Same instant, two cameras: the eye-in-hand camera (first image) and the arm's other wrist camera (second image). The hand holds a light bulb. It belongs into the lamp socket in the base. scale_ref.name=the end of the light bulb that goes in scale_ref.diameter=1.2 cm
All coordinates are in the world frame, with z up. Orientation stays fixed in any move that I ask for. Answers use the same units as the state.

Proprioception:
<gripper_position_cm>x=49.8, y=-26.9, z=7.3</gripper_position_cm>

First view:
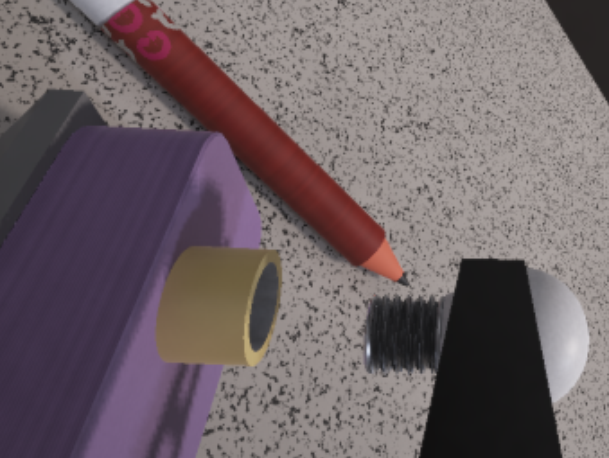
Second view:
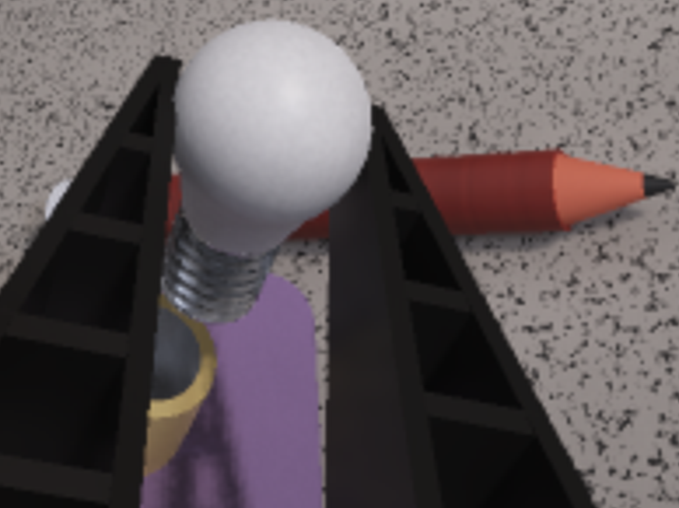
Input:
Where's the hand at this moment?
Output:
x=49.8, y=-26.9, z=7.3

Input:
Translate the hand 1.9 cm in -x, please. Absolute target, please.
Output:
x=47.9, y=-26.9, z=7.3
